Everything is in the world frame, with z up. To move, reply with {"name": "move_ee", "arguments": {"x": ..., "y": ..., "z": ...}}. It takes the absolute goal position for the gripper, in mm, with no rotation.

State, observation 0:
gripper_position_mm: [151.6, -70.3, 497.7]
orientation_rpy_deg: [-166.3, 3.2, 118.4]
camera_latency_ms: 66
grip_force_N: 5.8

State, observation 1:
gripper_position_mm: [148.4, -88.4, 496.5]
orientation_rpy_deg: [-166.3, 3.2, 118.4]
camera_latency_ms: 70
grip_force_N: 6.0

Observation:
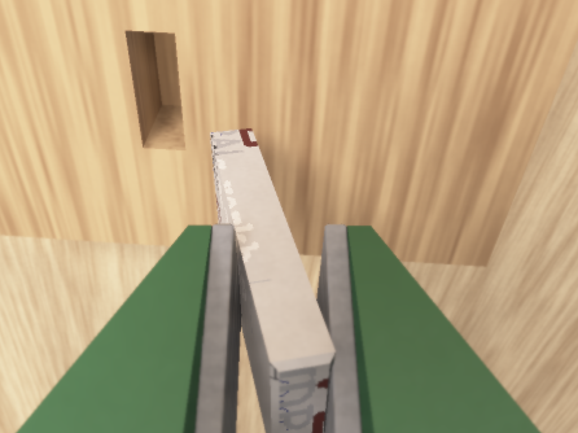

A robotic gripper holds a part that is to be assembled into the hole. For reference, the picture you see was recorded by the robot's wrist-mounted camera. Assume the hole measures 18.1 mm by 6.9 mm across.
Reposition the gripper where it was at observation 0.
{"name": "move_ee", "arguments": {"x": 151.6, "y": -70.3, "z": 497.7}}

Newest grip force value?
6.0 N

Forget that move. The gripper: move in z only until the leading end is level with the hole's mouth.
{"name": "move_ee", "arguments": {"x": 148.4, "y": -88.4, "z": 490.6}}
